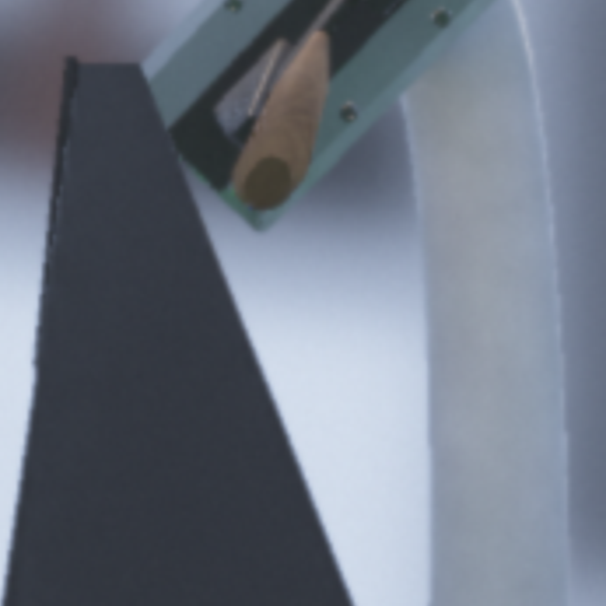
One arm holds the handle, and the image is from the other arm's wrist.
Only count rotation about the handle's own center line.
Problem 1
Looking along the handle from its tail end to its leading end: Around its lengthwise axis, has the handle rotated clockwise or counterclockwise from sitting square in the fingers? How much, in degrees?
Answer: Clockwise, 6°

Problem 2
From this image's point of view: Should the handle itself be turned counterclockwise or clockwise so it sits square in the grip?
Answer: Clockwise

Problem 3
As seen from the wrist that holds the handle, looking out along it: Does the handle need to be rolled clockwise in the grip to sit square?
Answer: No
